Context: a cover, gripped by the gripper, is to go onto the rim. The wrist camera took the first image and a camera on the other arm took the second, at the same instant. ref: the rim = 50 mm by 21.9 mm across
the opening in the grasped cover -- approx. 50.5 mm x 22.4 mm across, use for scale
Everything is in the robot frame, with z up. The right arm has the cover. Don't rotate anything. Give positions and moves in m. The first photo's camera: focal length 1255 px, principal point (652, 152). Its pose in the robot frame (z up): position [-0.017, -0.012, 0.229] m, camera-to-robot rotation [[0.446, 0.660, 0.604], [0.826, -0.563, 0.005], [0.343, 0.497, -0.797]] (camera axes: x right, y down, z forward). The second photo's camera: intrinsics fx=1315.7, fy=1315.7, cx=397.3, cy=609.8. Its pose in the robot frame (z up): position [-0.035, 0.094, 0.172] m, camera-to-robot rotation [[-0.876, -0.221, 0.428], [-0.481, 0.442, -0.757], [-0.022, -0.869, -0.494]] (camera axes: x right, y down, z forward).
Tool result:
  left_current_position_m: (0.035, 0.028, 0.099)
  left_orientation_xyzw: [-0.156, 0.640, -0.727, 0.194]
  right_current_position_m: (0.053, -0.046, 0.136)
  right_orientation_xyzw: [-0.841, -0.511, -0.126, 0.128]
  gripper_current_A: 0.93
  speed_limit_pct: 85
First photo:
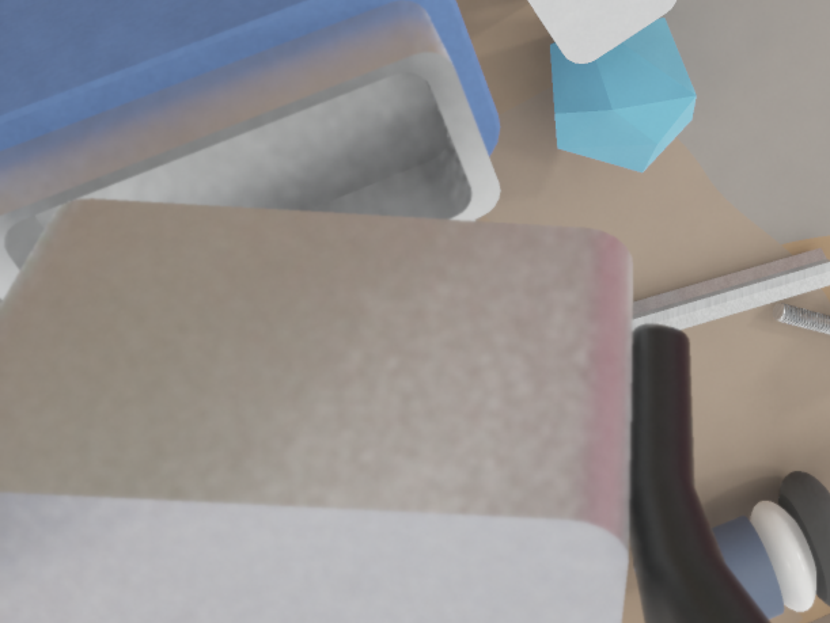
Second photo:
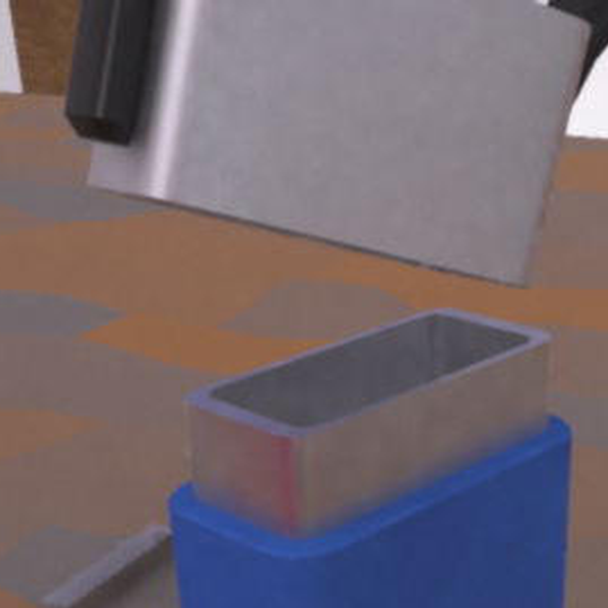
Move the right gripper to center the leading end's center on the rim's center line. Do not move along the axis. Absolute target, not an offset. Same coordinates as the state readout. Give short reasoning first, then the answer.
Now at (0.053, -0.046, 0.136)
Move by (-0.005, -0.006, 0.000)
x: 0.053 - 0.005 = 0.048
y: -0.046 - 0.006 = -0.052
z: 0.136 + 0.000 = 0.136
Answer: (0.048, -0.052, 0.136)
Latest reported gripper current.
0.93 A
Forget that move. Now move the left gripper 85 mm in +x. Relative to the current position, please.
(0.085, 0.000, 0.000)
